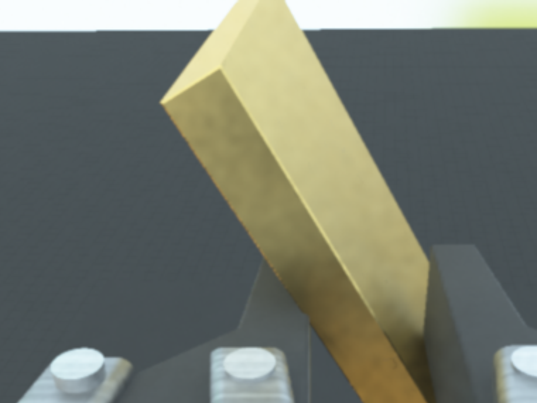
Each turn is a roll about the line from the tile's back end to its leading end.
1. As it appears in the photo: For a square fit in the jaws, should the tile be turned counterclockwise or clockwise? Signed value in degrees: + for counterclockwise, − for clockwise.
-29
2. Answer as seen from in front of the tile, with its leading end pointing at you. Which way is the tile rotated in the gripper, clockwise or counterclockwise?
clockwise
